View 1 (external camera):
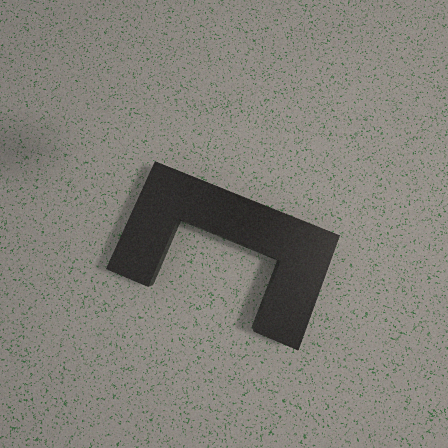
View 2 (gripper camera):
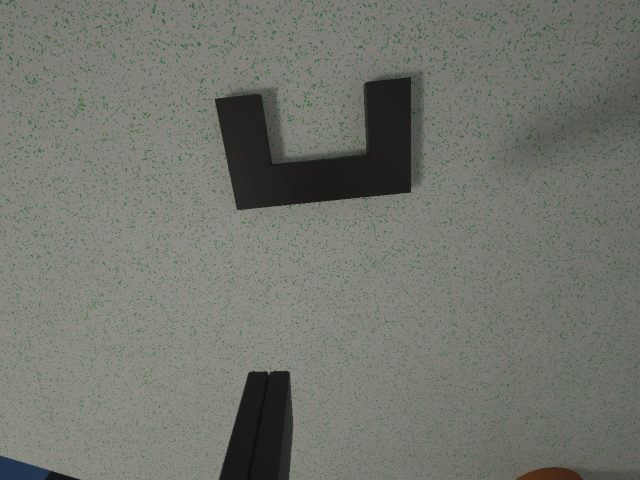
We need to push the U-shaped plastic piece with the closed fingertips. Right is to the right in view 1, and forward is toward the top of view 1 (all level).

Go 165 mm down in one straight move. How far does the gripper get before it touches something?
About 153 mm
